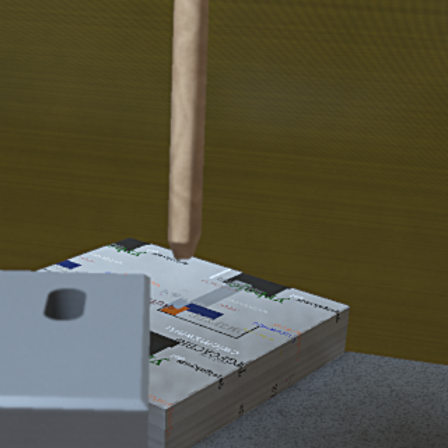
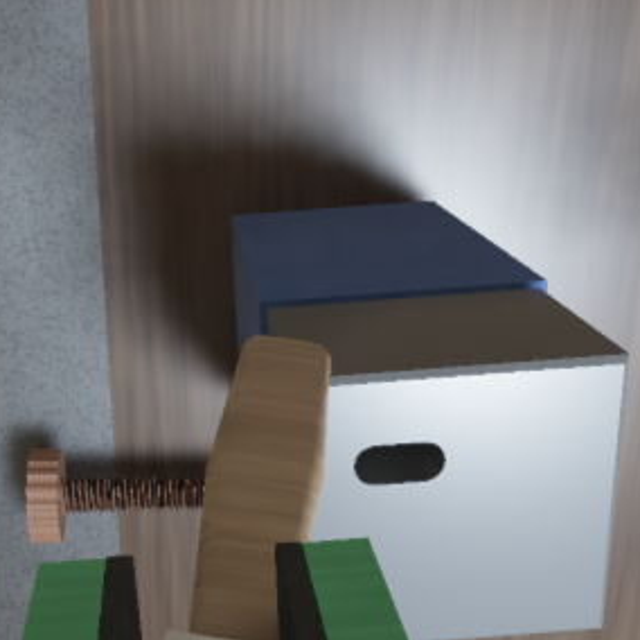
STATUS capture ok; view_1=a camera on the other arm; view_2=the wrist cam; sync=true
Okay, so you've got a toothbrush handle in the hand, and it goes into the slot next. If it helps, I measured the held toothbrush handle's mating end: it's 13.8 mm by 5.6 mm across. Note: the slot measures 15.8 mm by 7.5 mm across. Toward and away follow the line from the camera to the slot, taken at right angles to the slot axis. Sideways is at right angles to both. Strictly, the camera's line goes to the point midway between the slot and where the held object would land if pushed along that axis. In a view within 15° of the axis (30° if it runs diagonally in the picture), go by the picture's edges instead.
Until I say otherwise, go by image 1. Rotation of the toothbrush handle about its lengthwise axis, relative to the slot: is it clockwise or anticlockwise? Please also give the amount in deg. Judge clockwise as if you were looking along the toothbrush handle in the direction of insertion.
clockwise, 10 deg
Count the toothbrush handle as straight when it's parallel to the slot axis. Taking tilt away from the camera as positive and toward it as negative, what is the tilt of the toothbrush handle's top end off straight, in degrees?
+9°
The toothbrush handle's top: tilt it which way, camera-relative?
Toward the camera.
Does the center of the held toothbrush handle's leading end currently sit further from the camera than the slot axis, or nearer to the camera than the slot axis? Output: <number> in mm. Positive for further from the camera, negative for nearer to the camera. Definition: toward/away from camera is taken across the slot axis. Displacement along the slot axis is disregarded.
18.3
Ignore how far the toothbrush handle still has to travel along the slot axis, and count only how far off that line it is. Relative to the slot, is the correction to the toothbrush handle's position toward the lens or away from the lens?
Toward the lens
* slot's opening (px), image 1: (65,303)
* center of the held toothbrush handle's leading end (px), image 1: (184,255)
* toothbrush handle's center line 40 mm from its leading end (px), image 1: (190,53)
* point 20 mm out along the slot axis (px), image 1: (64,202)
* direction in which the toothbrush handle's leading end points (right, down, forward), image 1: [-0.02, 0.96, 0.28]
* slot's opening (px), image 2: (399,463)
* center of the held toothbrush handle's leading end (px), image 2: (287,348)
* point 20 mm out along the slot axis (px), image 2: (427,516)
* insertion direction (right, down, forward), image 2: [-0.04, -0.40, 0.92]
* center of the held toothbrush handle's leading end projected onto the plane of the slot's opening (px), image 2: (284,342)
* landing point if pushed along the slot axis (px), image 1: (183,270)
